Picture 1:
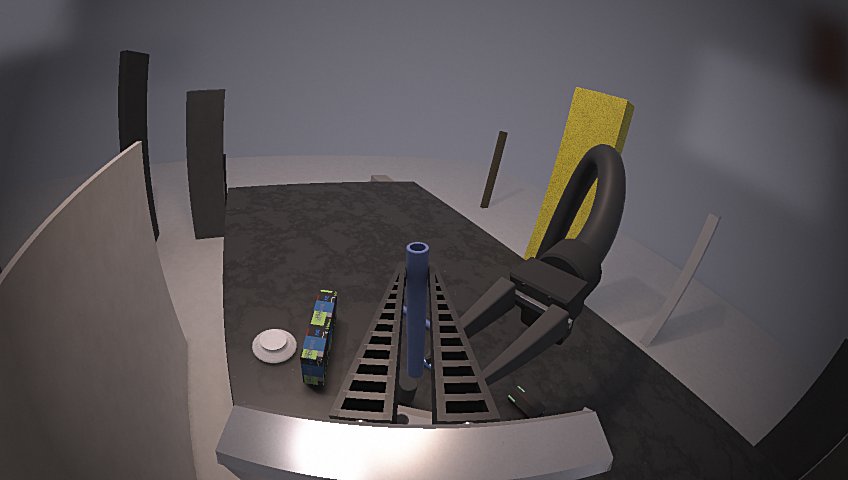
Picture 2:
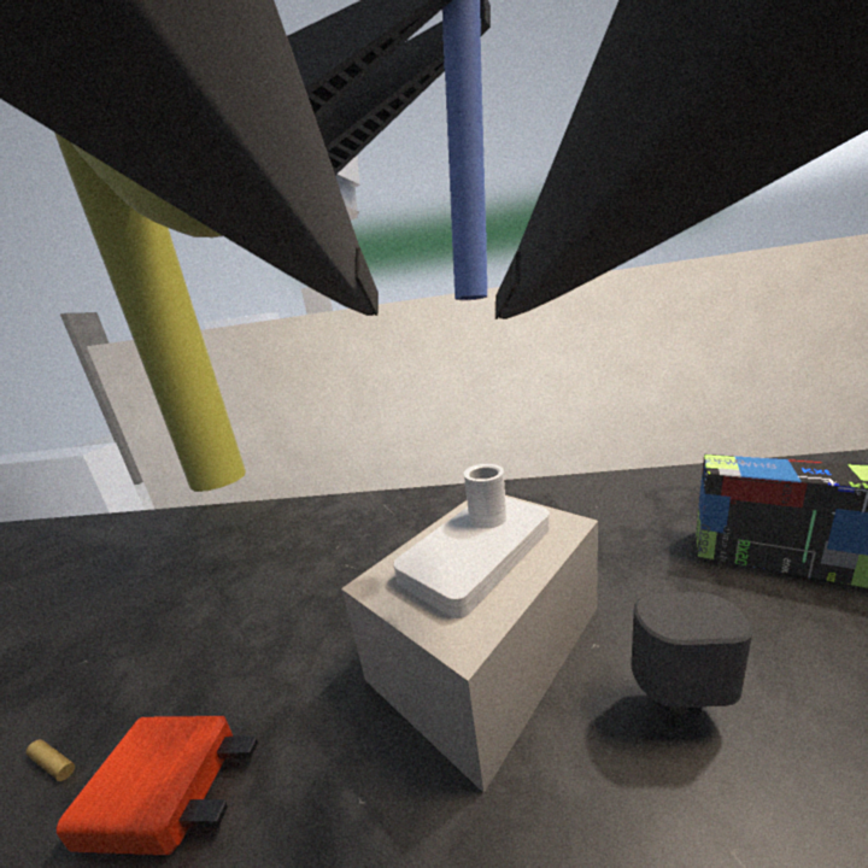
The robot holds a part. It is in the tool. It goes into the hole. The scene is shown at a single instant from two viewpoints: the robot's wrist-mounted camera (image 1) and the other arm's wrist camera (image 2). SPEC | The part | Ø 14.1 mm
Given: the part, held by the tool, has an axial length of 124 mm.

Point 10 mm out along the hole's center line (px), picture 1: (403, 415)
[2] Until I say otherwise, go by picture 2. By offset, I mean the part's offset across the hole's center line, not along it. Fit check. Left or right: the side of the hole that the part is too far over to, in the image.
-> Right
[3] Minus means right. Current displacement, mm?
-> -2.2 mm
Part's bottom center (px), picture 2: (471, 297)
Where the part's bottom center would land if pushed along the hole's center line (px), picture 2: (487, 473)
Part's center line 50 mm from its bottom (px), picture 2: (466, 167)
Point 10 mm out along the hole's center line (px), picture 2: (481, 453)
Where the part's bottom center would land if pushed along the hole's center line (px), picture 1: (402, 417)
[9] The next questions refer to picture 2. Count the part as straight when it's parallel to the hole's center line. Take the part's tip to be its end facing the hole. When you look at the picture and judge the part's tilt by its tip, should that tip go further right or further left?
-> The tip should go further right.
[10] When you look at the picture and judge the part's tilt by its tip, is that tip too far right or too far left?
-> The tip is too far left.
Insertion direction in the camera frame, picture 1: [-0.18, 0.88, 0.44]
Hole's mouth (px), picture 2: (483, 472)
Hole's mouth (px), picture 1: (402, 419)
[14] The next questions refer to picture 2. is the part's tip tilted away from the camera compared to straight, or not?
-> no
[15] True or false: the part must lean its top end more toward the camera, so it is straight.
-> True
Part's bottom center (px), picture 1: (415, 371)
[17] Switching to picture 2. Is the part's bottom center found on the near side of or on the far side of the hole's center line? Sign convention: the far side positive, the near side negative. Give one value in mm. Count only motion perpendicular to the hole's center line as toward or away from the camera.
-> -1.6
